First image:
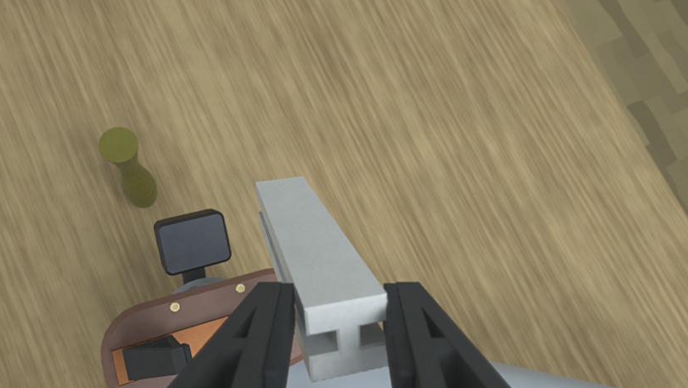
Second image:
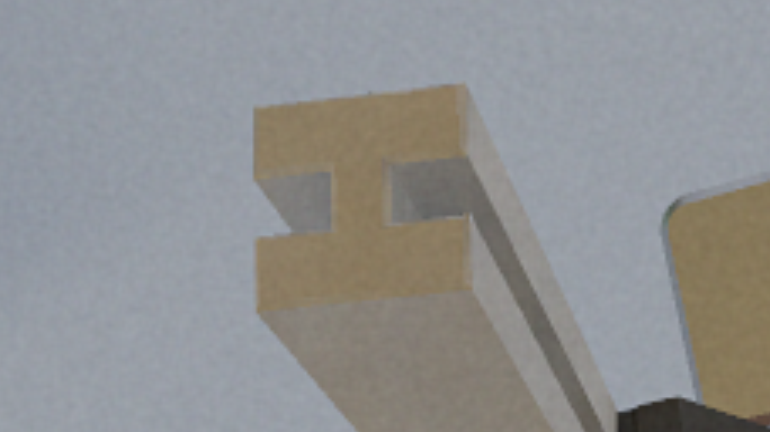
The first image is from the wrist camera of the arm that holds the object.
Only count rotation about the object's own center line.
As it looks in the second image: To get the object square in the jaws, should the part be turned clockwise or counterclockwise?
counterclockwise

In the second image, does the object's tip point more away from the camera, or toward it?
toward

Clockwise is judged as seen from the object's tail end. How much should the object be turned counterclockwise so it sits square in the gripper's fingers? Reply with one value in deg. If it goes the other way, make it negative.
-3.9
